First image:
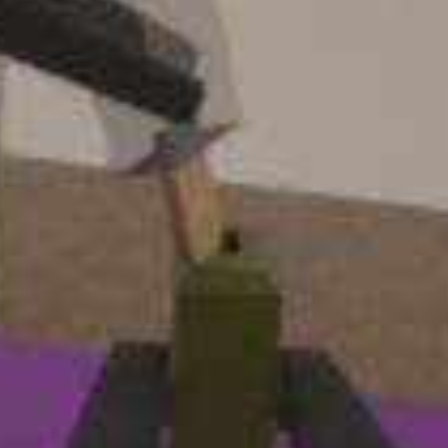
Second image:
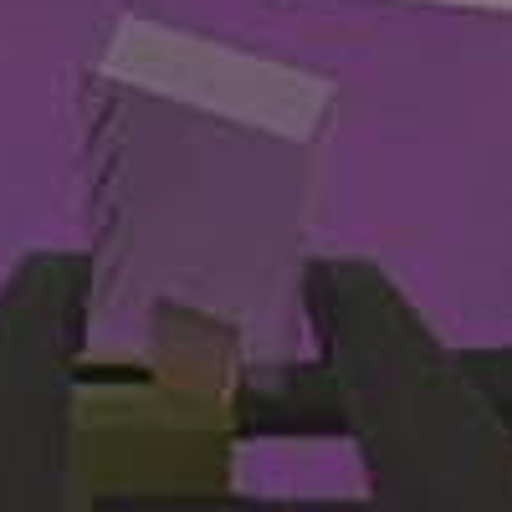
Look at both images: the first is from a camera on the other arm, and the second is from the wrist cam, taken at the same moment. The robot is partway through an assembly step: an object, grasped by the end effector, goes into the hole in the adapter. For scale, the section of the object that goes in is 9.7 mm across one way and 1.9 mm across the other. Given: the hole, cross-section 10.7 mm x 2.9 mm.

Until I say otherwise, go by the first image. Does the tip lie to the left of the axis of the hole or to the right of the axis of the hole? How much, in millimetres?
Left, 2.7 mm
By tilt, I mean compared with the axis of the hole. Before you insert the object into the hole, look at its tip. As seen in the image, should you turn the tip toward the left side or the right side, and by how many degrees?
The left side, 14.3 degrees
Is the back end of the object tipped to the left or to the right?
left
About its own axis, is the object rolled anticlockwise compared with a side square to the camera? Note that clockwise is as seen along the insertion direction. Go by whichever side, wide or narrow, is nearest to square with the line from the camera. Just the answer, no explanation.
No
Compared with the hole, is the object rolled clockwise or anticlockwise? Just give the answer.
Clockwise
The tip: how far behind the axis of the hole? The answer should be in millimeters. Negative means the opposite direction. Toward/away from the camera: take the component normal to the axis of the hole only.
-9.6
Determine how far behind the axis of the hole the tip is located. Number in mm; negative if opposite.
-9.6
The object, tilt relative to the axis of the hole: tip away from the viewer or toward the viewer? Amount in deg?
Toward, 0.2°
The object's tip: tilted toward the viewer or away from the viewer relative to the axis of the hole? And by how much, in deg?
Toward, 0.2°
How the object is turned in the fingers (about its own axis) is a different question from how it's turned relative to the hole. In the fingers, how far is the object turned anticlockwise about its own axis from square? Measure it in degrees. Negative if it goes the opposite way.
-23.1
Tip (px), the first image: (204, 255)
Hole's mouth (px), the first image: (227, 241)
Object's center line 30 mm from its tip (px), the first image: (149, 7)
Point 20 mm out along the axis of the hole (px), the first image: (234, 82)
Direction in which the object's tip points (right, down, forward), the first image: [0.23, 0.95, 0.23]
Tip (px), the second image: (191, 390)
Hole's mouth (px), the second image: (110, 373)
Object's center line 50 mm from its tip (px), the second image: (207, 122)
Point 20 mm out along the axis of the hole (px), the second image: (112, 247)
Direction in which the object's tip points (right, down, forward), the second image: [0.04, 0.59, 0.81]
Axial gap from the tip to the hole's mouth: 0.7 mm
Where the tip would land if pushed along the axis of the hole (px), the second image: (191, 394)
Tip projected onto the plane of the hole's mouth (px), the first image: (204, 261)
